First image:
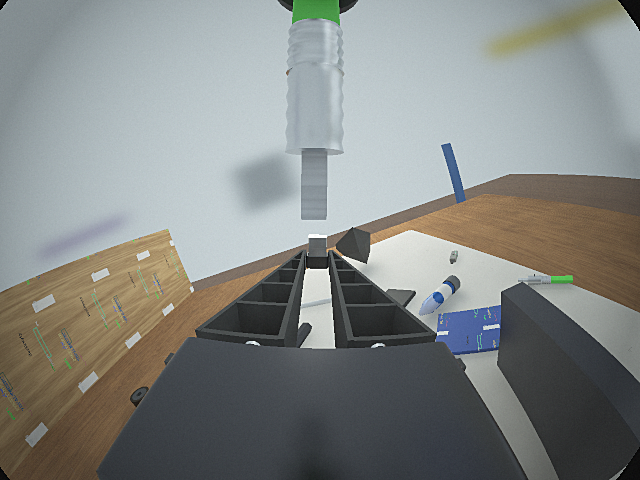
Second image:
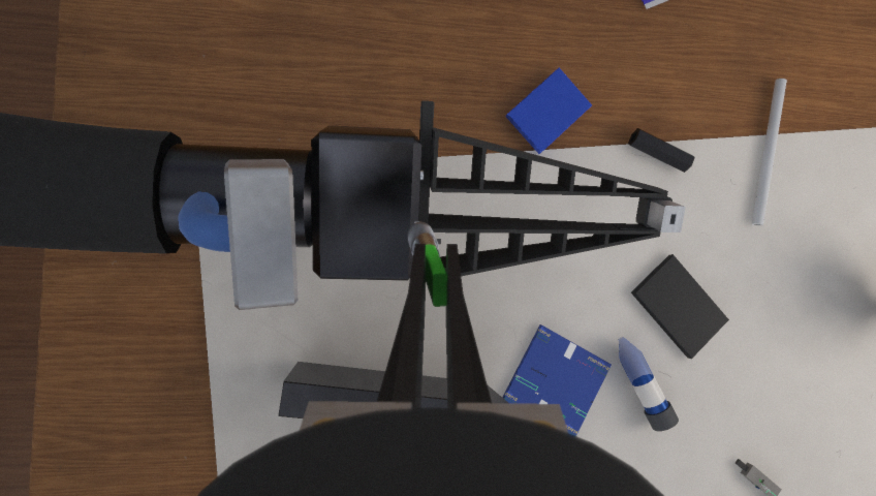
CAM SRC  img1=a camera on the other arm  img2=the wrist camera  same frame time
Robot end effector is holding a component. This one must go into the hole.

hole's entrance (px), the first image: (317, 236)
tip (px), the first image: (313, 219)
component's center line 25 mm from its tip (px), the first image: (315, 95)
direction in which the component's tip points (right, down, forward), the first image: [-0.01, 0.98, 0.21]
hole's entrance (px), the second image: (673, 219)
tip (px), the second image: (417, 227)
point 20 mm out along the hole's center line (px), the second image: (696, 229)
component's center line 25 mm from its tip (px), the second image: (423, 244)
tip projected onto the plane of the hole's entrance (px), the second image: (411, 211)
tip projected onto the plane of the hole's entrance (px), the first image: (312, 346)

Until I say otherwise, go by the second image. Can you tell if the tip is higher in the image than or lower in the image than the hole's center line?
higher

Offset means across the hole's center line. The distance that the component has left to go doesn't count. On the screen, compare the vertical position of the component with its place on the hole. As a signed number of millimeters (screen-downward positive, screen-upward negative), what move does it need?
+8.3 mm
